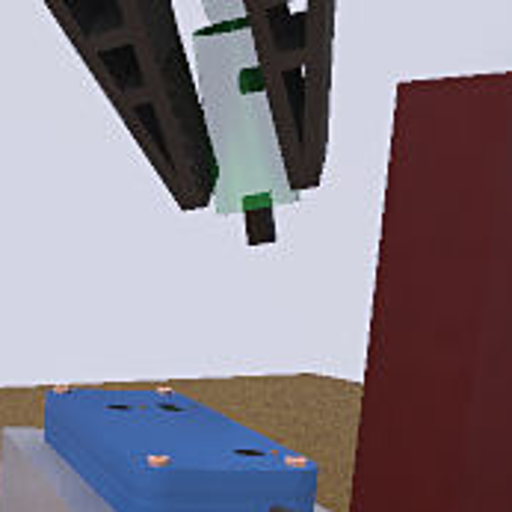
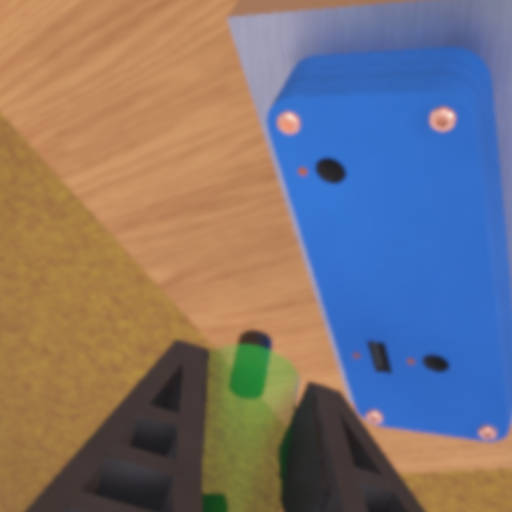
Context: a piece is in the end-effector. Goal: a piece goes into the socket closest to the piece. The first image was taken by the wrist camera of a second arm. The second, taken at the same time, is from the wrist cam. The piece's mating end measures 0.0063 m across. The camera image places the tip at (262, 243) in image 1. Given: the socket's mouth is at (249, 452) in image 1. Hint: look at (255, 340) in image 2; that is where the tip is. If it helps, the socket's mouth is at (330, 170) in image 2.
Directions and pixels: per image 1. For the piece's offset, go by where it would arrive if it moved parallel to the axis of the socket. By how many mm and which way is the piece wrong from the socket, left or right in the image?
1.3 mm left
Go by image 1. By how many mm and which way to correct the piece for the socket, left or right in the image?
1.3 mm right
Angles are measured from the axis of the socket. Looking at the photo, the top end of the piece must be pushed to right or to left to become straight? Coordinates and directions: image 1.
right
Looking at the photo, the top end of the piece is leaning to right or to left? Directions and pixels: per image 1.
left
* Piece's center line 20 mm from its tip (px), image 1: (250, 151)
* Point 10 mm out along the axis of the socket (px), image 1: (253, 409)
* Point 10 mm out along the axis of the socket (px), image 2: (314, 203)
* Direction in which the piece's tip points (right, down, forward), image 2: [0.18, -0.83, 0.54]
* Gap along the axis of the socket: 46.9 mm
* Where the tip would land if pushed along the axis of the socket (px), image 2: (336, 170)
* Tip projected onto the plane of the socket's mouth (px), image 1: (243, 452)
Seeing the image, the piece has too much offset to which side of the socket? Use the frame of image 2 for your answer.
The right
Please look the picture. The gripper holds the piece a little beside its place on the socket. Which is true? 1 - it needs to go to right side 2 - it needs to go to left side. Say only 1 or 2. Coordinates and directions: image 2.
2
